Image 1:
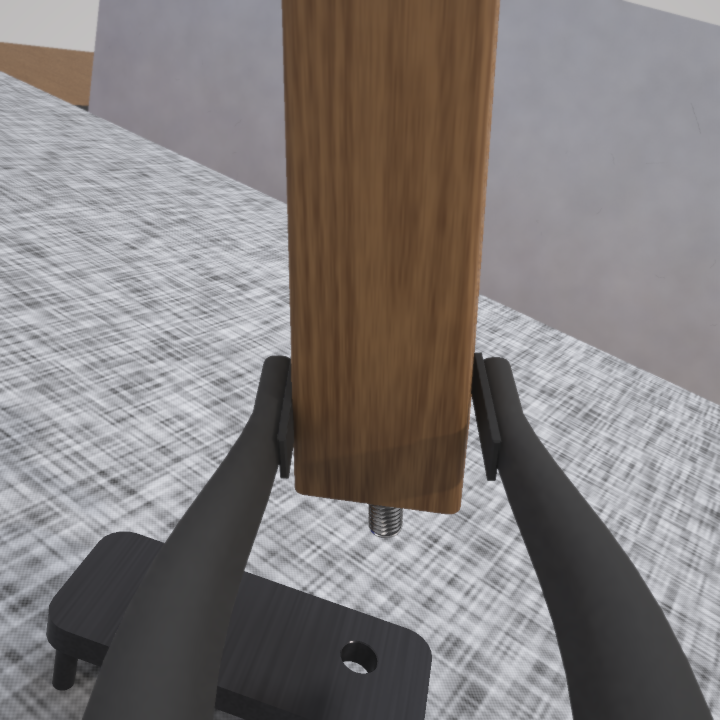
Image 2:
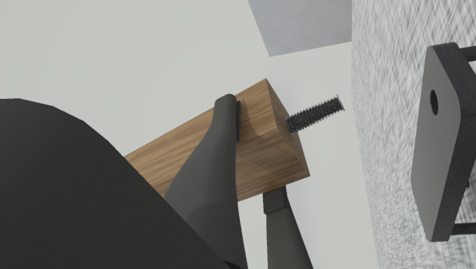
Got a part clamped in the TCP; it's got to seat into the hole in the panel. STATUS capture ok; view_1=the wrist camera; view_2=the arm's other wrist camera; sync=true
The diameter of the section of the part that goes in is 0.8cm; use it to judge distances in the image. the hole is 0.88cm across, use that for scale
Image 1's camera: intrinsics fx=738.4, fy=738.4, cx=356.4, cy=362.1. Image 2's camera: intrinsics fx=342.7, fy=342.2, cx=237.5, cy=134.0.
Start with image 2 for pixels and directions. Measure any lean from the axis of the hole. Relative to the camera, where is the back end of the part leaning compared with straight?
Away from the camera
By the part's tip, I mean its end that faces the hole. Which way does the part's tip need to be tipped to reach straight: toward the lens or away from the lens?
Away from the lens, by 2°.
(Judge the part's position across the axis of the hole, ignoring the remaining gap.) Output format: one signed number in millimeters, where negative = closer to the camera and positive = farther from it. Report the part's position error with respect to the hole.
10.8
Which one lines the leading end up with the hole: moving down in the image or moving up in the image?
Down
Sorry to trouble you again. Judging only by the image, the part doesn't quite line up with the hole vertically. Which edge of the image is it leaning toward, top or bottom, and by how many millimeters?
Top, 4.9 mm
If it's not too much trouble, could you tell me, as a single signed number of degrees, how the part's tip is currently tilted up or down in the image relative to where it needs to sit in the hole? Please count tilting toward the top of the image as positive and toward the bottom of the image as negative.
+17°
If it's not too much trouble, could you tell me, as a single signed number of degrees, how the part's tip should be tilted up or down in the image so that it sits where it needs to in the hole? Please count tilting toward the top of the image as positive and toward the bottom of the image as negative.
-17°
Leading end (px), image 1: (385, 526)
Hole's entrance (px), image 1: (359, 656)
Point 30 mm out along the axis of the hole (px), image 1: (395, 560)
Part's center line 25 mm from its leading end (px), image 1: (387, 442)
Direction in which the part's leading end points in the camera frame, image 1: [0.00, 0.83, 0.56]
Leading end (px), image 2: (341, 102)
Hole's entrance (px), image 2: (433, 102)
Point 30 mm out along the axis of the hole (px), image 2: (342, 115)
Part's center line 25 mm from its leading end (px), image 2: (283, 128)
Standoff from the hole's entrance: 29.3 mm
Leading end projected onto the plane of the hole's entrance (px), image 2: (423, 90)
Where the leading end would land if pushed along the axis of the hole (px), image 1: (352, 617)
